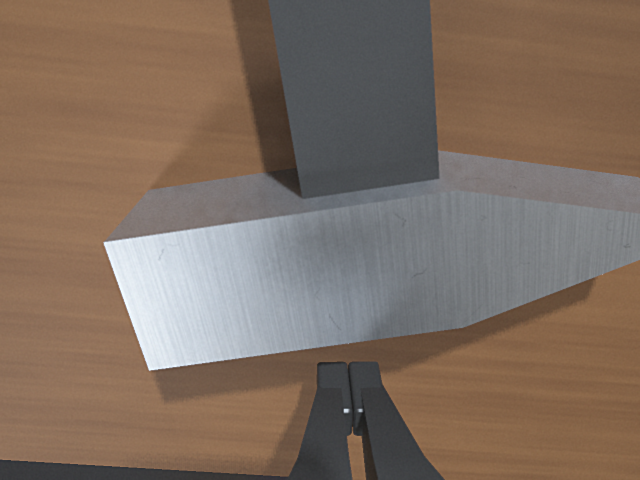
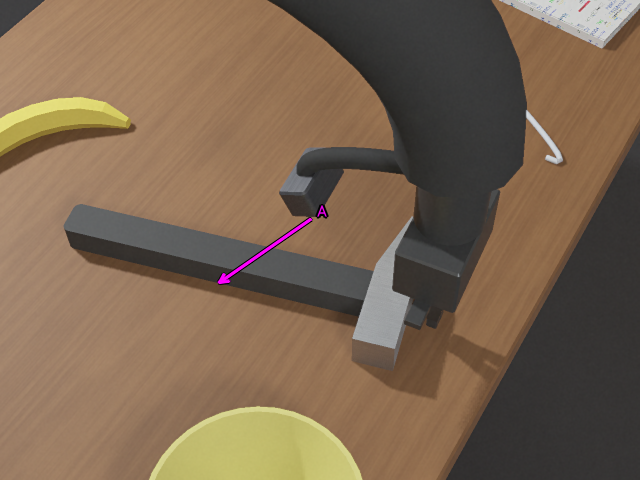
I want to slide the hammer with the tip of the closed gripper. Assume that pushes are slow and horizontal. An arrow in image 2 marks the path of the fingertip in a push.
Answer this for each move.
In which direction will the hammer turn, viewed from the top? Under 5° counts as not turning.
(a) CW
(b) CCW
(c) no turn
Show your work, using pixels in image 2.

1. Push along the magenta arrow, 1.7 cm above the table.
Center of mass: [367, 295]
Path: [310, 219] to [219, 282]
Looking along the push, its line passes 8.4 cm right of the center of mass.
Pushing on the right turns it counterclockwise.
Answer: b
